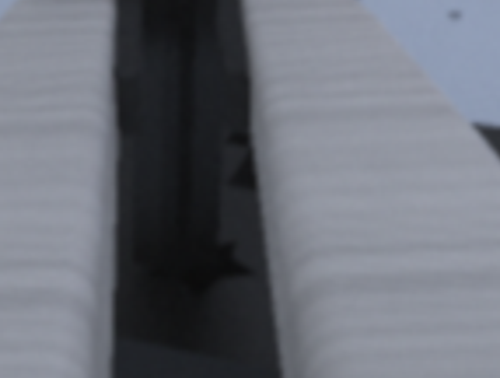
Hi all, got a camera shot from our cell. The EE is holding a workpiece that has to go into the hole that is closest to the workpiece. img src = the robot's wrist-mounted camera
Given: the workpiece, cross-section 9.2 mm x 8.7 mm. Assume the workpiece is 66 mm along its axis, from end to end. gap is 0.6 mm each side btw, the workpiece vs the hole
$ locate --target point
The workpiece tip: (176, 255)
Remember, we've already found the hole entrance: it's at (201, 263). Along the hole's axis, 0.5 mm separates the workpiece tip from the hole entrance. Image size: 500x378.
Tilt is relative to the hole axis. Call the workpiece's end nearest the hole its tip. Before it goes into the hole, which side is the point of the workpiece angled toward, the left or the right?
It's angled toward the left.

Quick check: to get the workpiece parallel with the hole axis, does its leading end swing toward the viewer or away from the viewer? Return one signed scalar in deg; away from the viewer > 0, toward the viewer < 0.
-2

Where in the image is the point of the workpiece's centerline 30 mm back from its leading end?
(180, 5)

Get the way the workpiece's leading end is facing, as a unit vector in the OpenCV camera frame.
[0.00, 0.91, 0.42]

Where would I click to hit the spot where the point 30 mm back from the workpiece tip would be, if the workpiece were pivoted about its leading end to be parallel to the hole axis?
(162, 2)

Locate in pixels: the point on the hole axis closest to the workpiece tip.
(200, 259)

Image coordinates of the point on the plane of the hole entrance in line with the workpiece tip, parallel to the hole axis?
(176, 258)

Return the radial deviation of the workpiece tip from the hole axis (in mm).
3 mm

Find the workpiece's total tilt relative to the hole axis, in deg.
4°
